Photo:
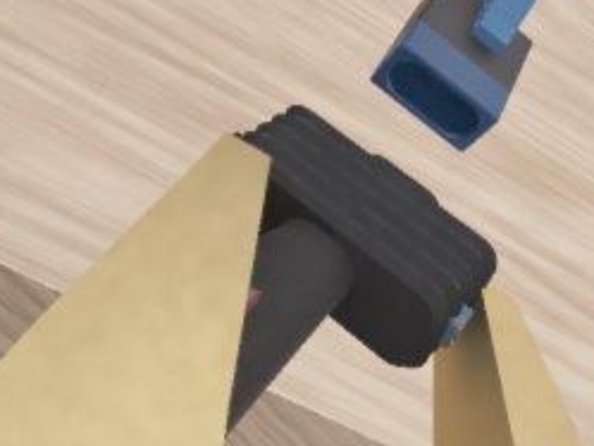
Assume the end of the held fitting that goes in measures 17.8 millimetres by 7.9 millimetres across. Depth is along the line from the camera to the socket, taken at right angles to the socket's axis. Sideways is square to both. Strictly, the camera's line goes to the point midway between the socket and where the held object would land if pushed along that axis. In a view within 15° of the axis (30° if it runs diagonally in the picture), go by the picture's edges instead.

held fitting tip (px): (400,189)
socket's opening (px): (432,100)
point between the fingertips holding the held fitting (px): (357,239)
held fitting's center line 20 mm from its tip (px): (331,246)
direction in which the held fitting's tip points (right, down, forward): [0.51, -0.38, 0.77]
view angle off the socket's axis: 41.9 degrees
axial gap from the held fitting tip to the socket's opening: 14 mm
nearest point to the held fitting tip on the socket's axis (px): (404,151)
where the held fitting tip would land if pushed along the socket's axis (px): (427,137)
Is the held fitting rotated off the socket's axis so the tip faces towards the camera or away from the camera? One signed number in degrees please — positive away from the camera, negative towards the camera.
+6.8
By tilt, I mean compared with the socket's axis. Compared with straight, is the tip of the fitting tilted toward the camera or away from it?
The tip is tilted 6.8° away from the camera.
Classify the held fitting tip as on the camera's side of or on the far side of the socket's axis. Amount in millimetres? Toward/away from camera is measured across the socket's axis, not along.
9 mm to the far side
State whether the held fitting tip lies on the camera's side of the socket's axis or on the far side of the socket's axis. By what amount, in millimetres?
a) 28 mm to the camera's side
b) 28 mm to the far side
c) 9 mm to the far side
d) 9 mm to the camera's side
c
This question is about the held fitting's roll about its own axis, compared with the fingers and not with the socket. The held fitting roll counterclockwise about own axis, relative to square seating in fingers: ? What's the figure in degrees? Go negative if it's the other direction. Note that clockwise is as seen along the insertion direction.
+19.3
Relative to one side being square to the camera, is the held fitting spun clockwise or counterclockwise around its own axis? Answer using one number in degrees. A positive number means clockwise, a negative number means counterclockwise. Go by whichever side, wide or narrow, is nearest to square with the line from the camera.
-18.5
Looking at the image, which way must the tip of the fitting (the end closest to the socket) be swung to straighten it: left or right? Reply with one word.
left
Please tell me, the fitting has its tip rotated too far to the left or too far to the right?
Too far to the right.
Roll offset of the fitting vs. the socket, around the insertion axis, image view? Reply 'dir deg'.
ccw 16.9
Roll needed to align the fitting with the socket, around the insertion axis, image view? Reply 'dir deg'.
cw 16.9
